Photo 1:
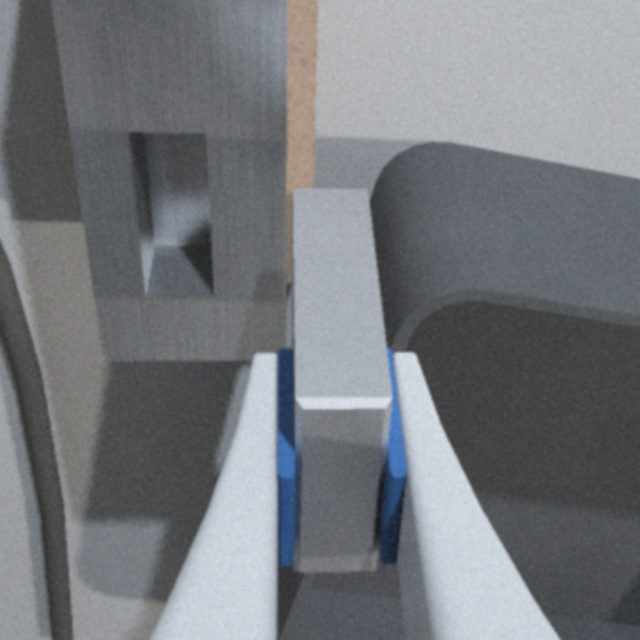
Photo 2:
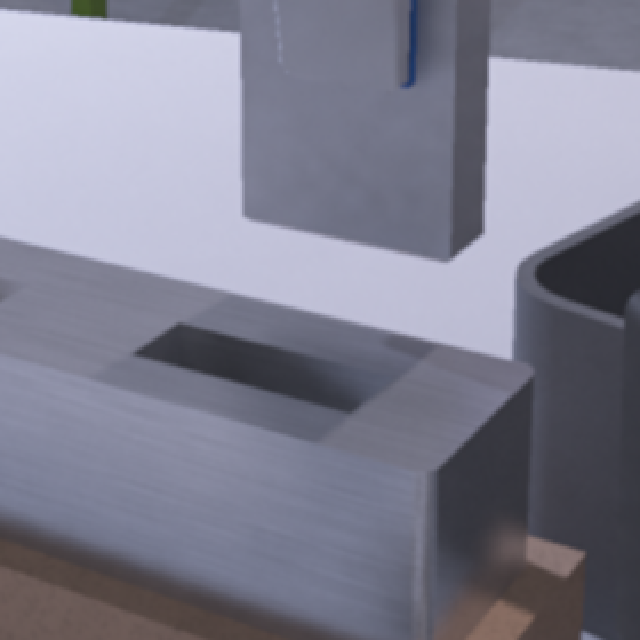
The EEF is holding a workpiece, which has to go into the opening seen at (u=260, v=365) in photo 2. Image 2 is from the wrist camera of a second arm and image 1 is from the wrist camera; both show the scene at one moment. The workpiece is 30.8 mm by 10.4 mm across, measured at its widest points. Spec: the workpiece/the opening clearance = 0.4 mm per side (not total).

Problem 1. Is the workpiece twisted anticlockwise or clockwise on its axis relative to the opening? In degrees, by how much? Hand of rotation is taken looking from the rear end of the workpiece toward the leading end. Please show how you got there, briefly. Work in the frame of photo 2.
Across its leading end, its midline runs from (266, 210) to (461, 252)
Matched to the opening, that would run from (266, 210) to (461, 252)
So it's rolled about 0°
Answer: 0°
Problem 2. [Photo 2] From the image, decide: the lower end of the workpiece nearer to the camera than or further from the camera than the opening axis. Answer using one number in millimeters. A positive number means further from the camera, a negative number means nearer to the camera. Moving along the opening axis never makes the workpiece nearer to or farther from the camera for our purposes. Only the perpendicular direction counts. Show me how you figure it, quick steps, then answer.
Photo 2: leading end at (361, 230), opening at (260, 365)
Photo 1: leading end at (327, 270), opening at (174, 220)
Let g be the gap along the axis, d the offset away from photo 2's camera, and s the offset to the right in photo 2
s ≈ 13.0 mm
In photo 2 it looks 17.9 mm out along the axis: 0.9 g + 0.44 d - 0.01 s = 17.9
In photo 1 it looks 4.2 mm out along the axis: 0.59 g - 0.51 d + 0.62 s = 4.2
Solving: g = 10.4 mm, d = 19.6 mm
Answer: 19.6
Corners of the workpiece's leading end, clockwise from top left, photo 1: (298, 190), (361, 190), (352, 342), (296, 342)
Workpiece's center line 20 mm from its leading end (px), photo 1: (332, 364)
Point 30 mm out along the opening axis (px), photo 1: (154, 353)
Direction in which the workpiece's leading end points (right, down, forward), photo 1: [-0.03, -0.59, 0.81]
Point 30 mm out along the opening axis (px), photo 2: (258, 141)
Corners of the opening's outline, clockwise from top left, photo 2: (130, 354), (178, 322), (393, 377), (350, 414)
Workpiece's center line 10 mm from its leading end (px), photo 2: (361, 160)
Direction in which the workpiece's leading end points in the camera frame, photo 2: [0.02, 0.95, 0.30]
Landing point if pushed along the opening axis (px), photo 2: (360, 302)
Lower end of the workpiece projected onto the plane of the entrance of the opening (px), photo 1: (324, 229)
